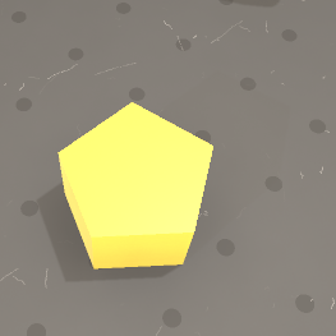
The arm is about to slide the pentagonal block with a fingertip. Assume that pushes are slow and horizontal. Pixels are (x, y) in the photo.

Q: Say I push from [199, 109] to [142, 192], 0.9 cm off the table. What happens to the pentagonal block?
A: It slides along with almost no turn.
